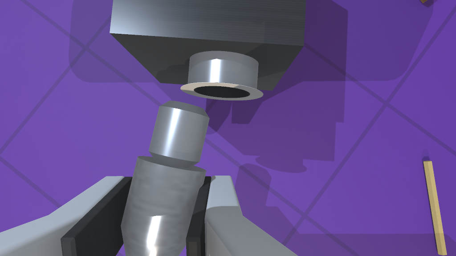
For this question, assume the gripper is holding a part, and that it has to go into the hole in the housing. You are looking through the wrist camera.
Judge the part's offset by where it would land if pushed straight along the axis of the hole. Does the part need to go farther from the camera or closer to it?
Closer to the camera, by 4 mm.
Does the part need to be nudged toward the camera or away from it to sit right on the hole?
Toward it
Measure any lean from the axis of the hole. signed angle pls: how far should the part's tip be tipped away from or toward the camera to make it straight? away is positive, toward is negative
+1.7°
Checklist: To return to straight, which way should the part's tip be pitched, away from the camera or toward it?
The tip should be pitched 1.7° away from the camera.
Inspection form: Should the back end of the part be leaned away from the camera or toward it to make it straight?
The back end should be leaned 1.7° toward the camera.
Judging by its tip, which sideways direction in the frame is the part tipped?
Right
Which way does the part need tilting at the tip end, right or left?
Left
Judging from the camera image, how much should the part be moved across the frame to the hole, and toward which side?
8 mm toward the right
